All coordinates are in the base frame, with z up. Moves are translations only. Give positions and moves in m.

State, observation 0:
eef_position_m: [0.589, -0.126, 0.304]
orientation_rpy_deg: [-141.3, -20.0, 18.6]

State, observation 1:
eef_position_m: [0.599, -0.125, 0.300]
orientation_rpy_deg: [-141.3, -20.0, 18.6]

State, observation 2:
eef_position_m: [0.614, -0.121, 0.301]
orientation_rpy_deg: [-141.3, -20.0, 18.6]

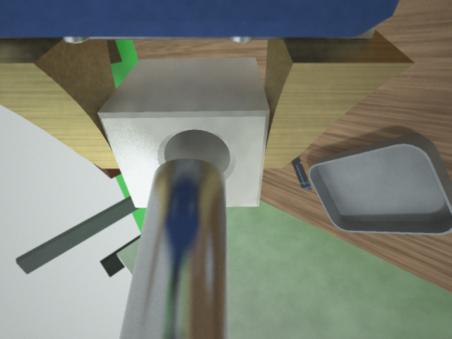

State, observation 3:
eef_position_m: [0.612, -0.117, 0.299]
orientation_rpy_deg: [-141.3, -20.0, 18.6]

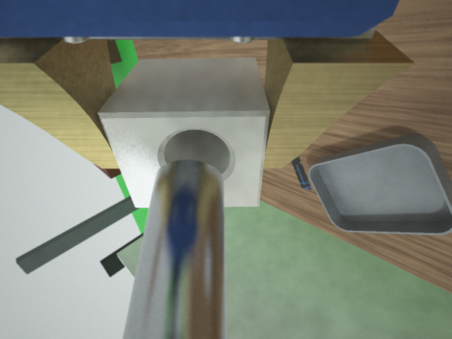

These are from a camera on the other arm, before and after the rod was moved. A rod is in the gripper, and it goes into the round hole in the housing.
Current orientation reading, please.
[-141.3, -20.0, 18.6]
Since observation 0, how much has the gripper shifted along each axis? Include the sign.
[0.023, 0.009, -0.005]
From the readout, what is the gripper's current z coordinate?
0.299
